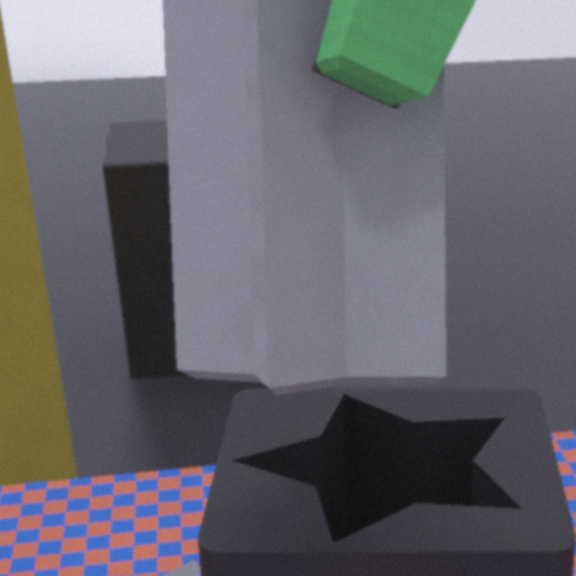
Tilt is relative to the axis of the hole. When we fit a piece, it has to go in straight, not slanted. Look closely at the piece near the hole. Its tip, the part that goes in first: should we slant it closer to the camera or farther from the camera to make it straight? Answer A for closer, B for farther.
B
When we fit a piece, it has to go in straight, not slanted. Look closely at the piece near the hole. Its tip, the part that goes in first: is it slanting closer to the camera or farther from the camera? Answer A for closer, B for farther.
A
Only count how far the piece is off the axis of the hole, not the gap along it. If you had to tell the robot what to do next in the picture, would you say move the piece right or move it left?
I'd say move it right.
